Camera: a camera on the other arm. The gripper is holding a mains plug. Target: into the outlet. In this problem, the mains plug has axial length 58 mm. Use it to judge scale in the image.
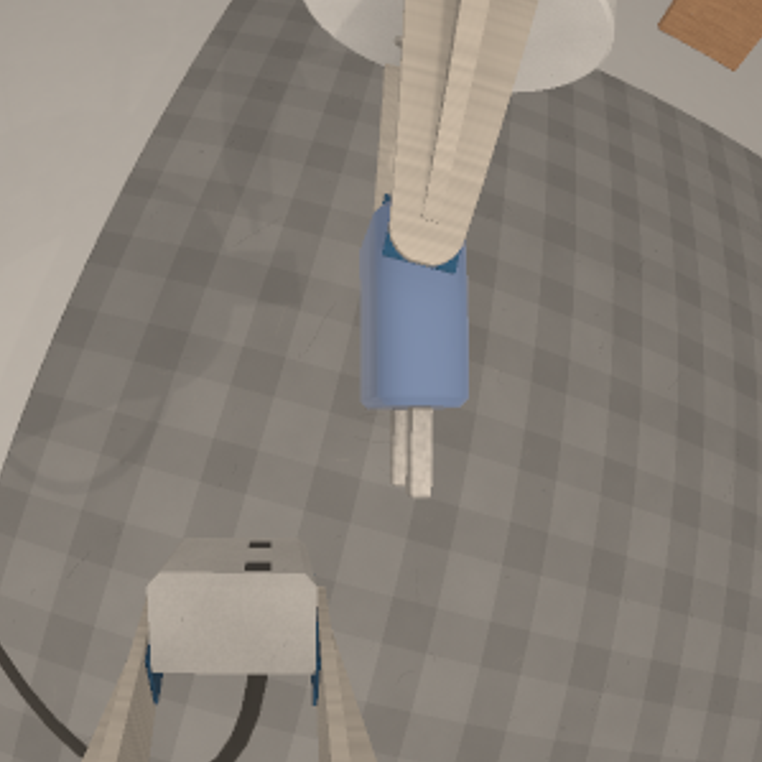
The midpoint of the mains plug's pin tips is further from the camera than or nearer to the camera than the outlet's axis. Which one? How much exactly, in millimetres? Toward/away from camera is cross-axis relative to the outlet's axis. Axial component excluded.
Hard to tell from this view: somewhere between 2.0 mm further and 12.0 mm further. I'd look again from closer, or from another side.
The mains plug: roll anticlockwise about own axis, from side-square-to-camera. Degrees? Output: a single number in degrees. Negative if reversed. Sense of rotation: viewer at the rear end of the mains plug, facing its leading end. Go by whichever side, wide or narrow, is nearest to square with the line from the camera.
10.4
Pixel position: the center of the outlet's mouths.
(259, 554)
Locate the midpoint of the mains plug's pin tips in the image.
(408, 490)
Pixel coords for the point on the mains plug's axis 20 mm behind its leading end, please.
(409, 397)
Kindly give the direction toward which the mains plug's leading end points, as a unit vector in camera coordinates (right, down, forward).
[0.00, 0.99, 0.12]
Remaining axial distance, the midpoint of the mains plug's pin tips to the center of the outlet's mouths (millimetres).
13.8 mm
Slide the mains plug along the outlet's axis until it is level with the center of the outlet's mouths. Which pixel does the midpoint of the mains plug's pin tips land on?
(406, 553)
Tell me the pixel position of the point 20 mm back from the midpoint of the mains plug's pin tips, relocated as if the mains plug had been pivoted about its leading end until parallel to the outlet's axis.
(409, 397)
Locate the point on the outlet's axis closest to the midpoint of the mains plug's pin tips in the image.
(258, 490)
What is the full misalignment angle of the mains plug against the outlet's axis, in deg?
0.0 degrees
